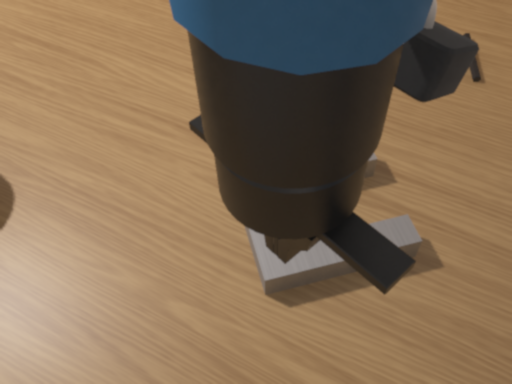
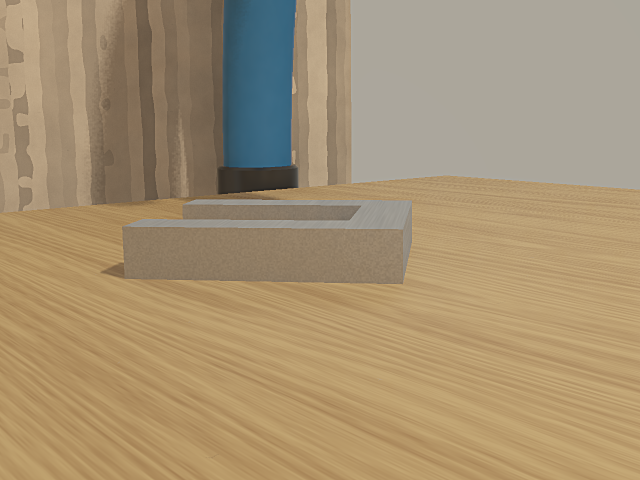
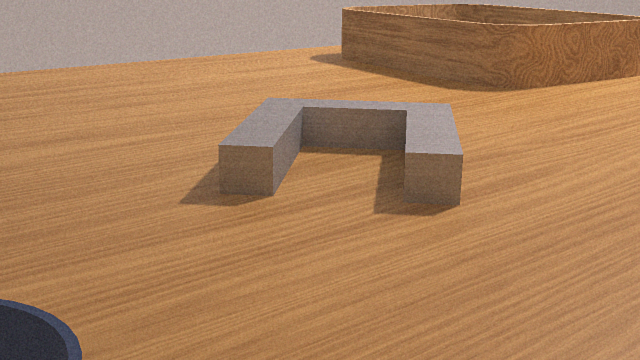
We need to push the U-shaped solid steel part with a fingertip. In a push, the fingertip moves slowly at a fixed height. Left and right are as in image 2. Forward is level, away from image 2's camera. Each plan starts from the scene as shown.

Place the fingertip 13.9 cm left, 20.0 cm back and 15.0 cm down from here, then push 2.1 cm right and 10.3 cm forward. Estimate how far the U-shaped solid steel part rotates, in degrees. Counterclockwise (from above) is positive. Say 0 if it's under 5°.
-31

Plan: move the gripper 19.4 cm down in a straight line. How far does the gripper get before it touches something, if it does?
About 16.0 cm

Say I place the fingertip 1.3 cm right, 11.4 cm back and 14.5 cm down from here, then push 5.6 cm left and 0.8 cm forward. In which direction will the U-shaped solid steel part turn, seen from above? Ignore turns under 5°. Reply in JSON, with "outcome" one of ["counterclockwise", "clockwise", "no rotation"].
{"outcome": "no rotation"}

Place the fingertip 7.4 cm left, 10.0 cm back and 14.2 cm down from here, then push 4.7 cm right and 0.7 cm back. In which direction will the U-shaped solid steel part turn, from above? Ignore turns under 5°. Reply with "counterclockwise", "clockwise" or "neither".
neither

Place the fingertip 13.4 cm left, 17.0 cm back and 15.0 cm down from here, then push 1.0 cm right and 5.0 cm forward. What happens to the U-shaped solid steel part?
It slides, and turns clockwise by about 20° (seen from above).

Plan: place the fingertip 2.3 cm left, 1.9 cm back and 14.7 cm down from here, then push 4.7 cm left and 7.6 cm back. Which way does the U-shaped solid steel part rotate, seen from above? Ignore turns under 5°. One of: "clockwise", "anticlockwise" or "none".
none
